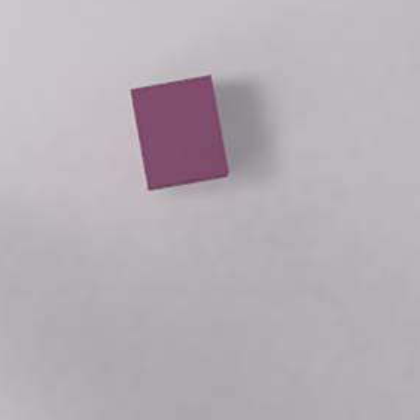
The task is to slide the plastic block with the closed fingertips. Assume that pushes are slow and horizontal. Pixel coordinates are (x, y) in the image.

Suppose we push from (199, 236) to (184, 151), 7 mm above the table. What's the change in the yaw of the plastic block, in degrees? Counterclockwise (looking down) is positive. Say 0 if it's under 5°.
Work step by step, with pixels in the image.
In the image, it goes mostly up.
The center of mass is at (179, 133).
The push's line passes through the center of mass.
Pushing up, through the center of mass, slides it with almost no turn.
Answer: 0
